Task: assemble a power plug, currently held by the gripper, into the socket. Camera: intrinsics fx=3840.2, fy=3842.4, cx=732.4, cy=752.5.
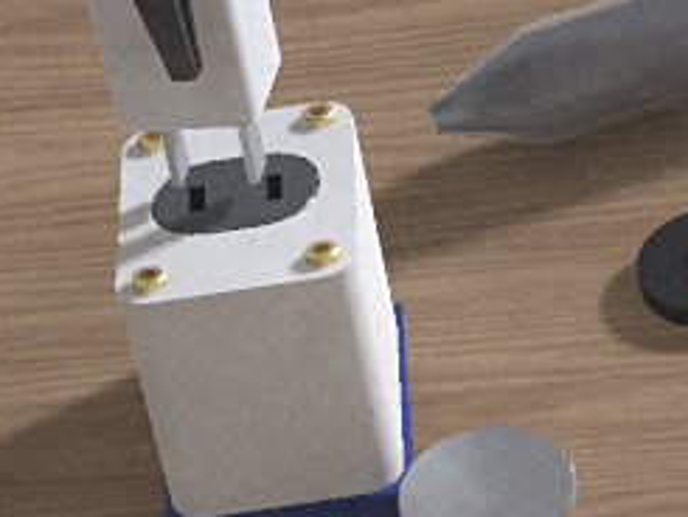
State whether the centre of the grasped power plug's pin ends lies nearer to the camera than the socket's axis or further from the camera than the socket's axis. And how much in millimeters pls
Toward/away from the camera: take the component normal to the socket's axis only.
0.4 mm further

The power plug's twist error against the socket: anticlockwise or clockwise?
The twist error is clockwise.

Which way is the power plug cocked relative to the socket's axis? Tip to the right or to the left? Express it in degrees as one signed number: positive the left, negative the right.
+0.1
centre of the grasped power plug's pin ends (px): [220, 176]
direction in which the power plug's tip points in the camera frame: [0.11, 0.74, 0.66]
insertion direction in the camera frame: [0.11, 0.75, 0.65]
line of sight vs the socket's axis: 58.8°
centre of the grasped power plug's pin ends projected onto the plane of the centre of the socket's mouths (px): [224, 194]
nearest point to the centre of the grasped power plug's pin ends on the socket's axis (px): [231, 175]
